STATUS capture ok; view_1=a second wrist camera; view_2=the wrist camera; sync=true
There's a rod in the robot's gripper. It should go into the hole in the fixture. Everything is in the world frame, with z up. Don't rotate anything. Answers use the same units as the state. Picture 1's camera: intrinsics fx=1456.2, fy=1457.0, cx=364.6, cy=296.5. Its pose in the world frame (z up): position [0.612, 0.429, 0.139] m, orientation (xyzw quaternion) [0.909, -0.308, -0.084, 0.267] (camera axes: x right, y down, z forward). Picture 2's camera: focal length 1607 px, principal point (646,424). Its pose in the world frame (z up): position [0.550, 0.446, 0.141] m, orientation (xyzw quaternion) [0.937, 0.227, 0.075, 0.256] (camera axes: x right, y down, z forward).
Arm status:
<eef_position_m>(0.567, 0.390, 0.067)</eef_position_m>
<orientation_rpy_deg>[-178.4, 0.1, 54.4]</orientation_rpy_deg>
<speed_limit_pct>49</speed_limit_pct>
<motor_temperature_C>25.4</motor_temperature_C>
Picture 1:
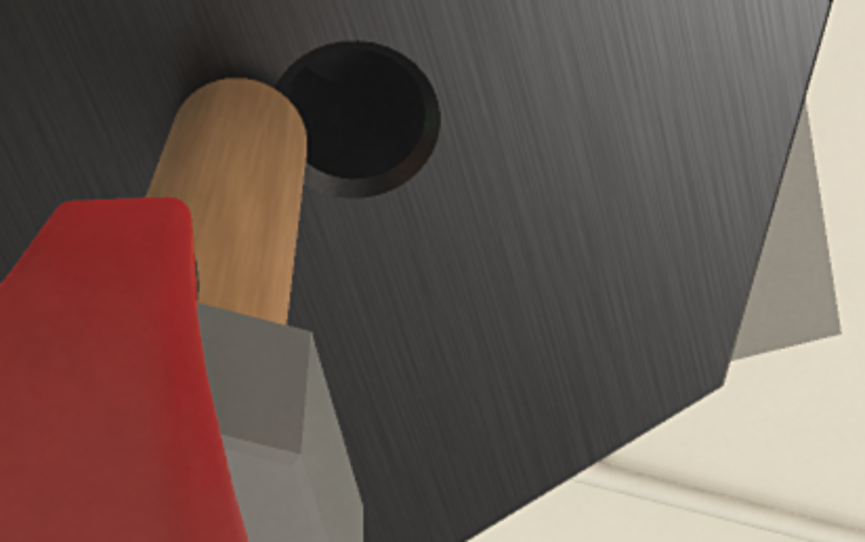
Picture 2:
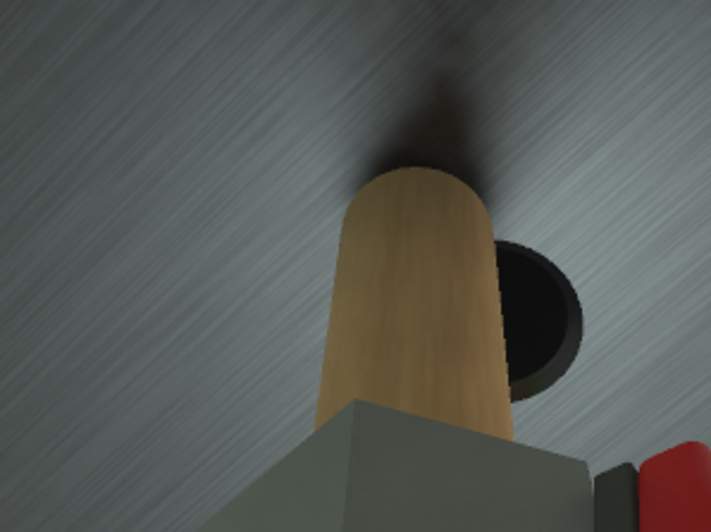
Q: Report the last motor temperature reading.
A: 25.4 C

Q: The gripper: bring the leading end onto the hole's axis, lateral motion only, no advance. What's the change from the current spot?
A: (0.010, -0.006, 0.000)
